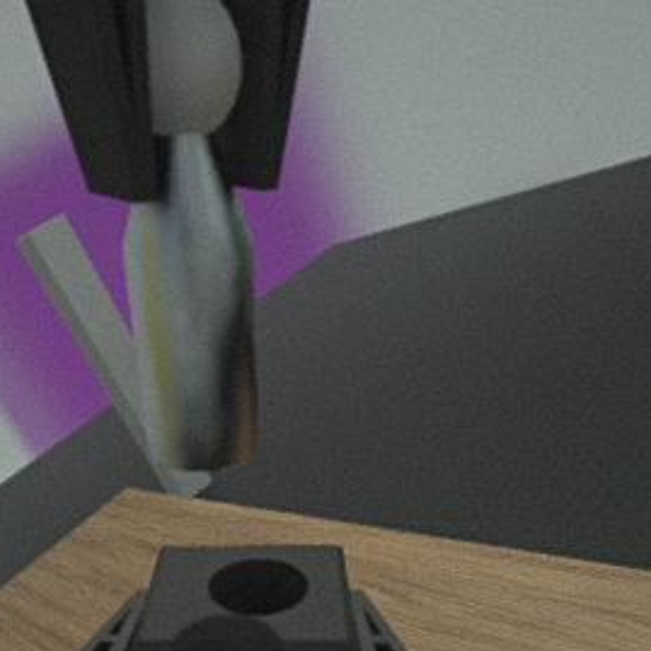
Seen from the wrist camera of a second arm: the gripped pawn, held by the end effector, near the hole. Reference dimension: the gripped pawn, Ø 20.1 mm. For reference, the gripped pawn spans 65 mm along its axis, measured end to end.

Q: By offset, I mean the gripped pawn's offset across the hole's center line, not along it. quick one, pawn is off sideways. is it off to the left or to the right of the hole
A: to the left
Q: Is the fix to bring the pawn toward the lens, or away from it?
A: Toward the lens, 2 mm.
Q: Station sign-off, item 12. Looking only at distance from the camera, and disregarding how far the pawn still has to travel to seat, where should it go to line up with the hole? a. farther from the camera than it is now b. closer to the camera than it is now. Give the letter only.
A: b
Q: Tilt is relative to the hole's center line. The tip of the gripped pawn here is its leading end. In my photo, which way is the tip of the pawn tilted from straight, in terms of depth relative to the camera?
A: Away from the camera
